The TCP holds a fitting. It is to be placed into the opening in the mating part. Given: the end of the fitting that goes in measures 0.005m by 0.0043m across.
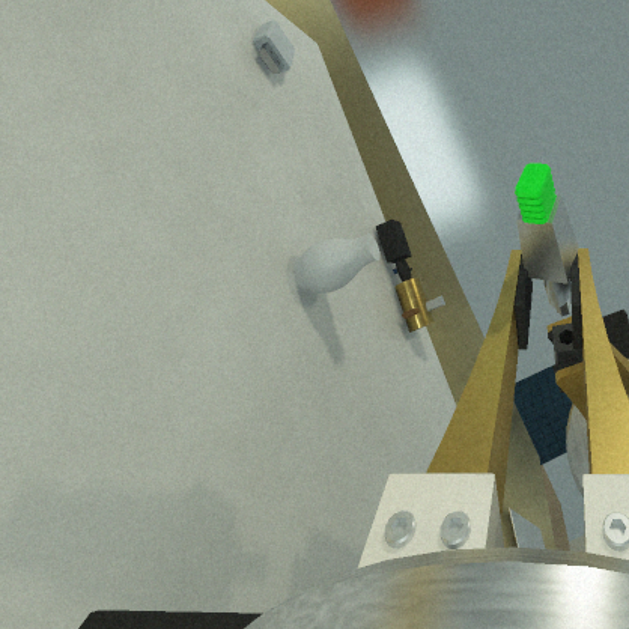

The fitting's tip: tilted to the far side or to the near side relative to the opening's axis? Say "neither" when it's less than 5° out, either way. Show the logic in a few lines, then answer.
Tip at (564, 310)
50 mm back along its center line: (539, 206)
If it were straight, that would be at (558, 202)
The difference has a component of 1.9 px to the near side
At about 2.72 px/mm, that's 1.9 / 2.72 = 0.7 mm
Its tail end leans asin(0.7 / 50) = 1° that way, so its tip points to the far side
=> neither
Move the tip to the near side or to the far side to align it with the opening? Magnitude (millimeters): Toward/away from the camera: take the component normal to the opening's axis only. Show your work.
Tip at (564, 310), opening at (566, 337)
Gap along the axis ≈ 10.0 mm
Pushed straight in, it lands at (565, 326)
Its miss has a component of 10.7 px to the far side
Scale that way ≈ 2.74 px/mm
Offset = 10.7 / 2.74 = 3.9 mm
=> near side, 3.9 mm
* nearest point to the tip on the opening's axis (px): (566, 320)
